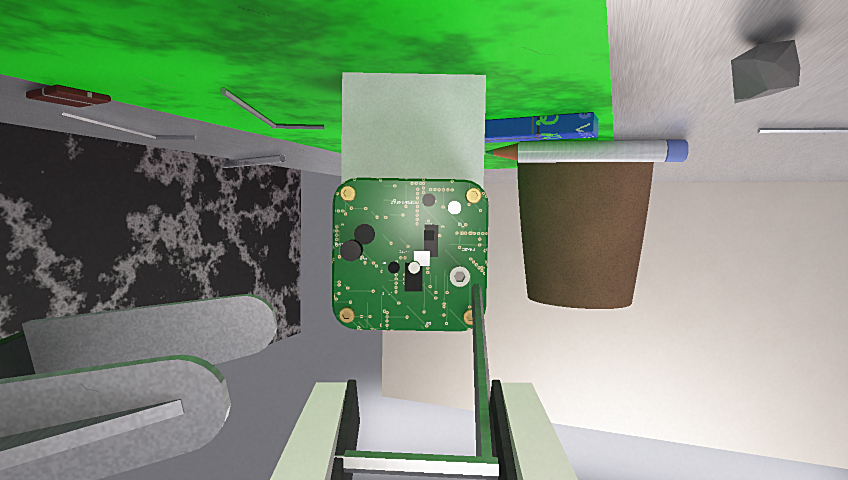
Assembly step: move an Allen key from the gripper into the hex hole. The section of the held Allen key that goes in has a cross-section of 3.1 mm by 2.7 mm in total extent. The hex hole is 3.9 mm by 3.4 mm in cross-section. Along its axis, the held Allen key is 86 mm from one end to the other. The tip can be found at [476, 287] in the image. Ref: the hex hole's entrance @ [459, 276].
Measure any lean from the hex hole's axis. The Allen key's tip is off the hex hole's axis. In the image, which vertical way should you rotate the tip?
Down
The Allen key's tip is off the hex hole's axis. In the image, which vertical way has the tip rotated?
Up
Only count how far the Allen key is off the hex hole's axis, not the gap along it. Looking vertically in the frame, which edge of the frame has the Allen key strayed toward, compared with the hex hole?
The bottom edge
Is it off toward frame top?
No
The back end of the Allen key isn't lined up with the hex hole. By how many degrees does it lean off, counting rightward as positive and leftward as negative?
-5°
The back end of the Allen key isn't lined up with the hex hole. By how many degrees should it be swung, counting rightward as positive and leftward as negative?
+5°
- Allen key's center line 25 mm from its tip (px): [478, 317]
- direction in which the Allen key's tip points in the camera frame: [0.08, -0.22, 0.97]
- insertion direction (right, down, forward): [0.00, -0.05, 1.00]
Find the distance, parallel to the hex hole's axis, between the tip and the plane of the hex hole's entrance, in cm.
Can't tell exactly when looking along the axis: about 0.4 to 2.2 cm. A side view would help.
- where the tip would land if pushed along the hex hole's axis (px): [473, 283]
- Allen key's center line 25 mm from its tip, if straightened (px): [486, 301]
